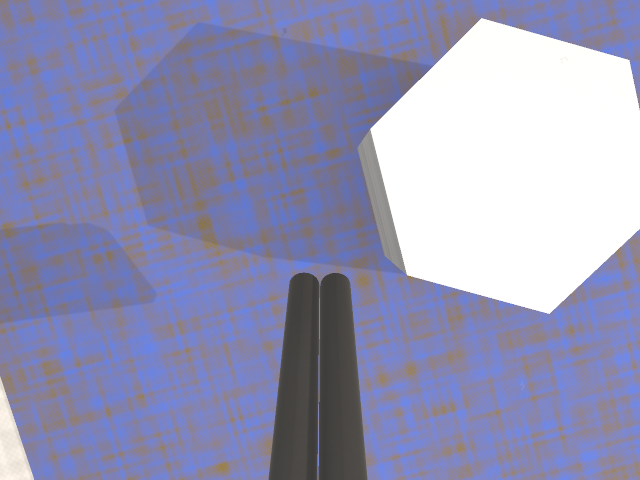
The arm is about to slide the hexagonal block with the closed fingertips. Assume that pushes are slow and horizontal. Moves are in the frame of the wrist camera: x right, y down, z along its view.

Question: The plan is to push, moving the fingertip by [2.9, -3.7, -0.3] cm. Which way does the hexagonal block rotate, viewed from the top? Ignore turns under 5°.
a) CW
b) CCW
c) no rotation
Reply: a
